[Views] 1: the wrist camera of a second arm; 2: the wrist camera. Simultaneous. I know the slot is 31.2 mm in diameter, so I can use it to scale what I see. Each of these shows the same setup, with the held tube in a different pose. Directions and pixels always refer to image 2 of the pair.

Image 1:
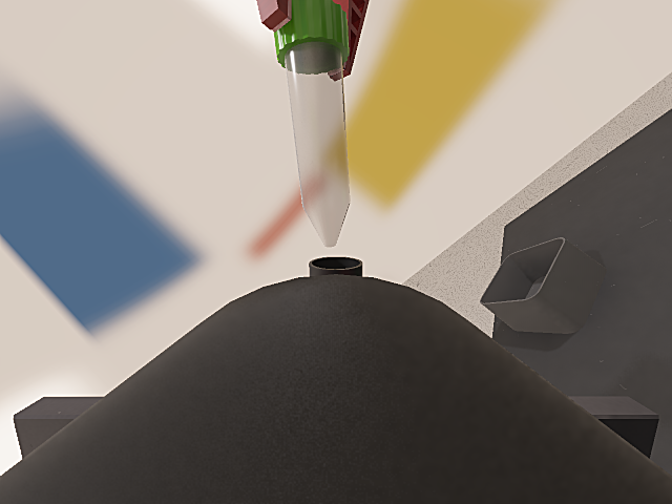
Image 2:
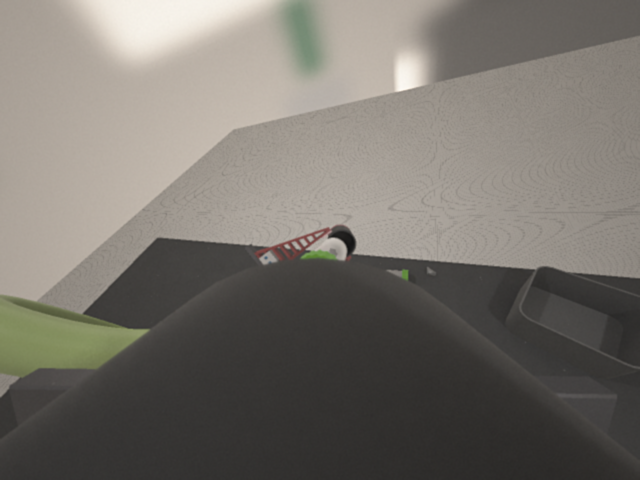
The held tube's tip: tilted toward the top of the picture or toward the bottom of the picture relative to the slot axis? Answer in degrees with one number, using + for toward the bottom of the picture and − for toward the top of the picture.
-1

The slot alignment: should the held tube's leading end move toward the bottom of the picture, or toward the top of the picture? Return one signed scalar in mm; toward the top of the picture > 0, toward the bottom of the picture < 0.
0.7

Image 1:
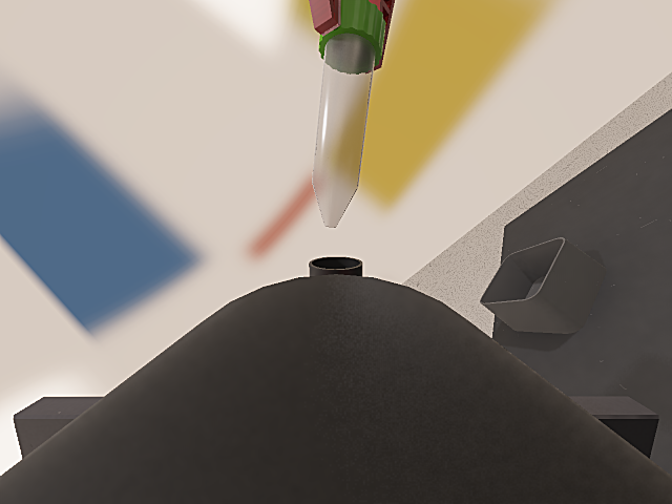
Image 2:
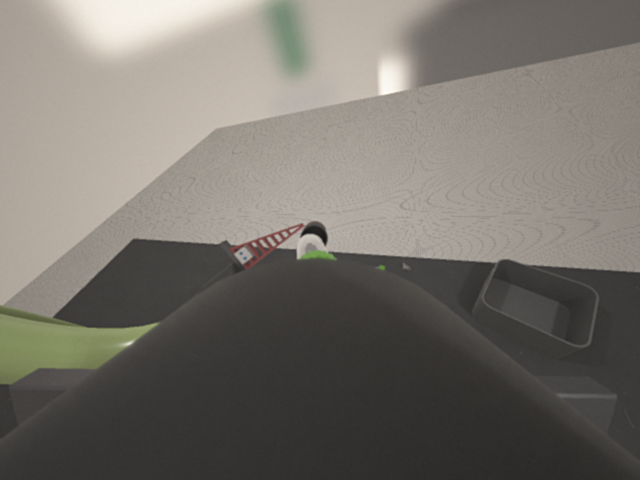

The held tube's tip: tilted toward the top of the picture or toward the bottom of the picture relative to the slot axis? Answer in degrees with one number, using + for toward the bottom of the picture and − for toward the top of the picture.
-4

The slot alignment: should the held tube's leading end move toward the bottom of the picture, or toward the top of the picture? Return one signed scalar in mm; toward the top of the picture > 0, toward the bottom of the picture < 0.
-0.2

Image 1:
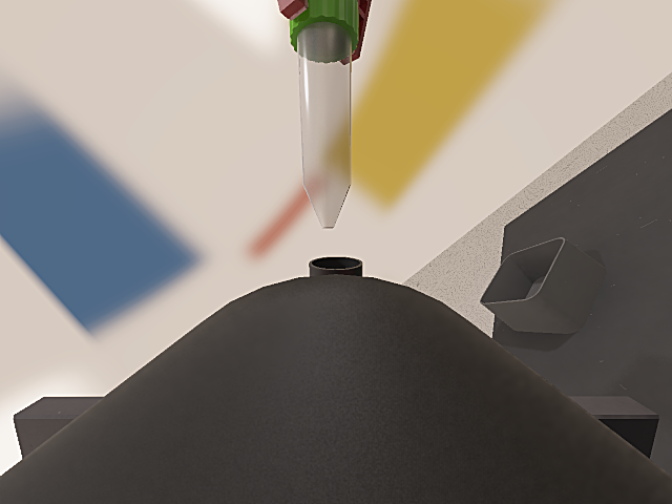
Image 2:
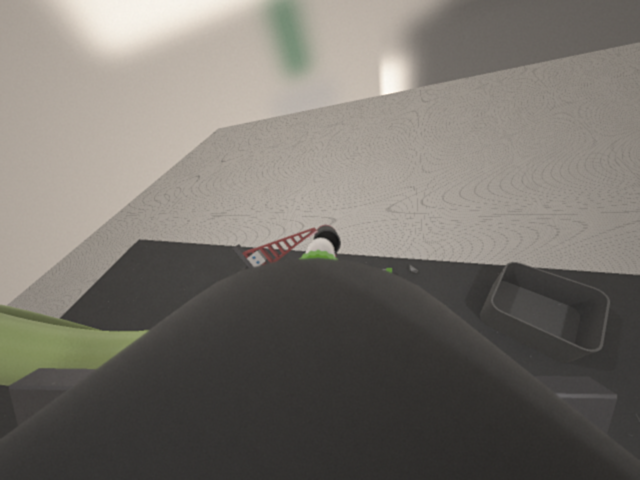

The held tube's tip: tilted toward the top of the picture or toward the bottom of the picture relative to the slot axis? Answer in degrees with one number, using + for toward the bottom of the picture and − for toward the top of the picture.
0

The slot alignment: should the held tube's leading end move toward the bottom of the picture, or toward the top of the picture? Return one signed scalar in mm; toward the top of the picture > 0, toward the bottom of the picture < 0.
-0.3

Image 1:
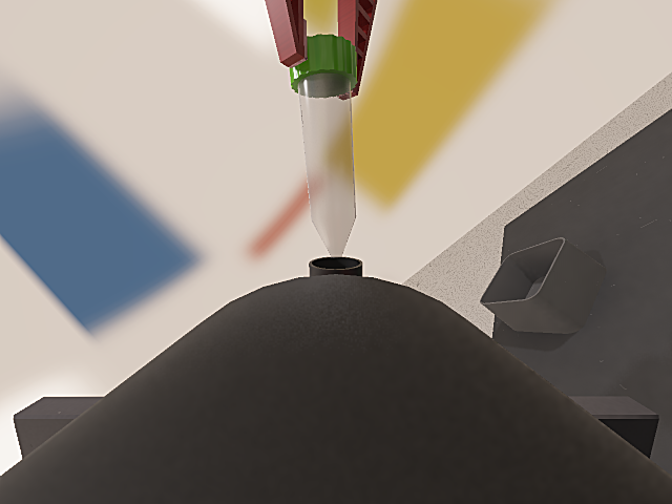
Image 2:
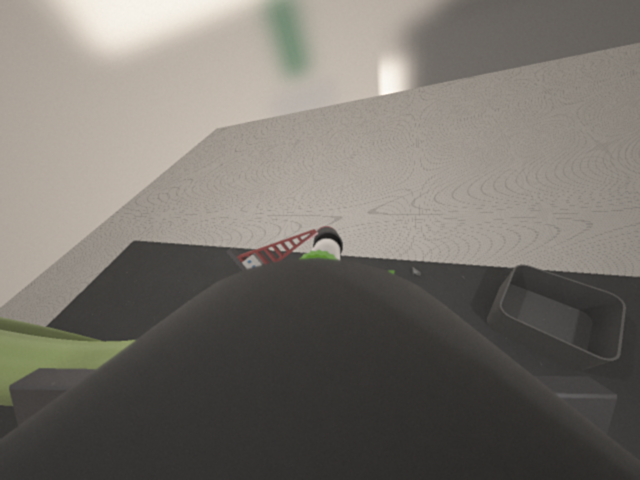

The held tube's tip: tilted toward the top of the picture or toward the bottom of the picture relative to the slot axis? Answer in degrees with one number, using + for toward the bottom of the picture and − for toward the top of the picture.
0

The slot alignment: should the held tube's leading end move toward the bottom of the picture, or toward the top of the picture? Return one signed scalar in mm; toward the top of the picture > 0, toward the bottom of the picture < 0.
0.4

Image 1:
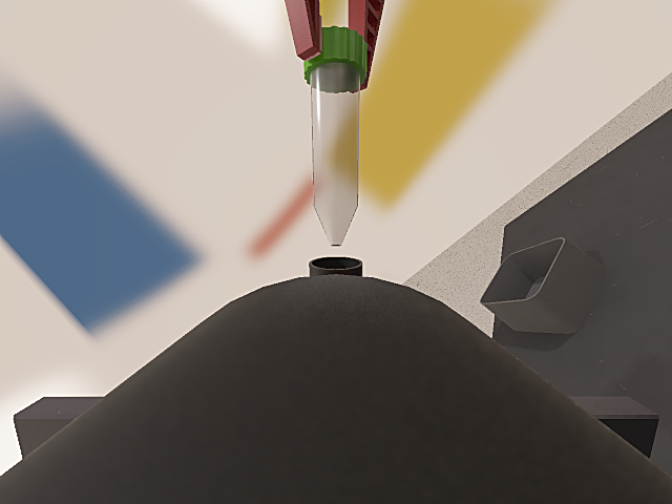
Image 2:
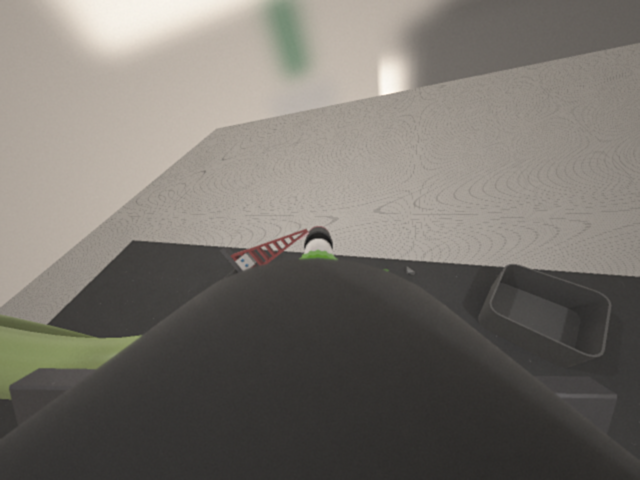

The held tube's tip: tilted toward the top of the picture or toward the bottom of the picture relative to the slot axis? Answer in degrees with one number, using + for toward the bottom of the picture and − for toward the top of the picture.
0

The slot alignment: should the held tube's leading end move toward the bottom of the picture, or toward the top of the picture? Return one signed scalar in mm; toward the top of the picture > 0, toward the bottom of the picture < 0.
0.0

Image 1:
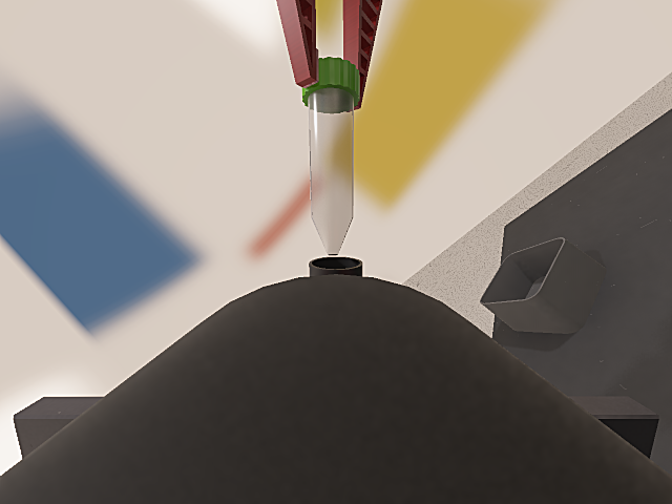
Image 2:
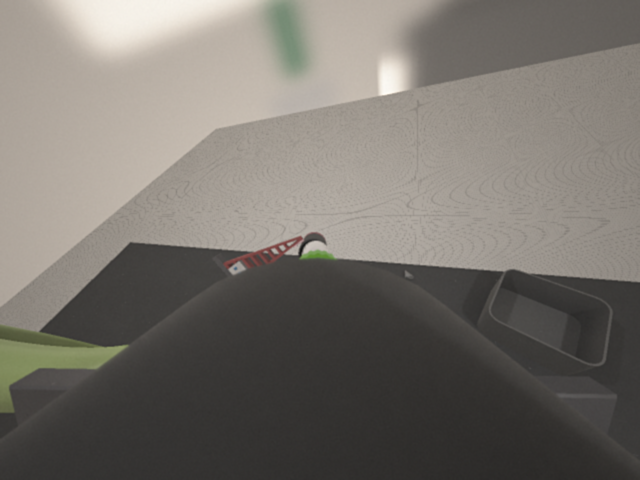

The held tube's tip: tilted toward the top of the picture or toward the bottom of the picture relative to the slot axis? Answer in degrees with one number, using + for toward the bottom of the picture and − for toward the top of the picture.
2

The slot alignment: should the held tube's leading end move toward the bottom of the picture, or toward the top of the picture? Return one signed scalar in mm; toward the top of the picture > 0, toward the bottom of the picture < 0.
-4.9
